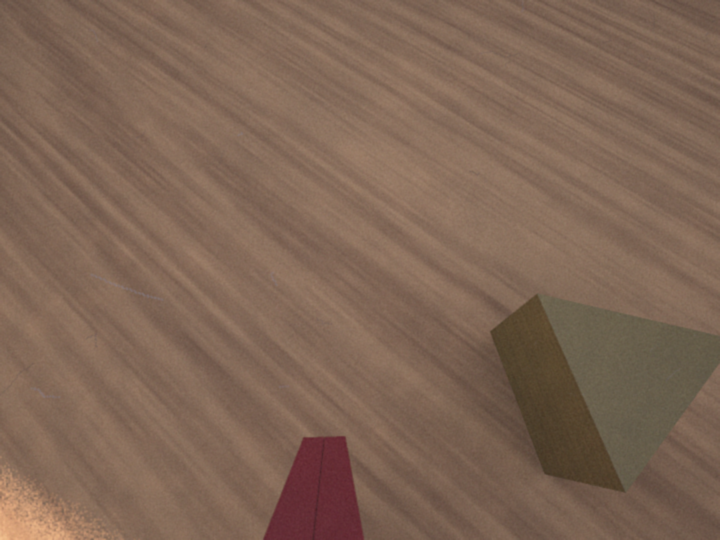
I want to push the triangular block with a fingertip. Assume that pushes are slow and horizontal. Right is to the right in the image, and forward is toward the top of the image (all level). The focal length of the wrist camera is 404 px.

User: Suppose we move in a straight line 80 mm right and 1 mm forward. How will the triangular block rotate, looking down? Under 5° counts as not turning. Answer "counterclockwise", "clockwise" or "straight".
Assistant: counterclockwise
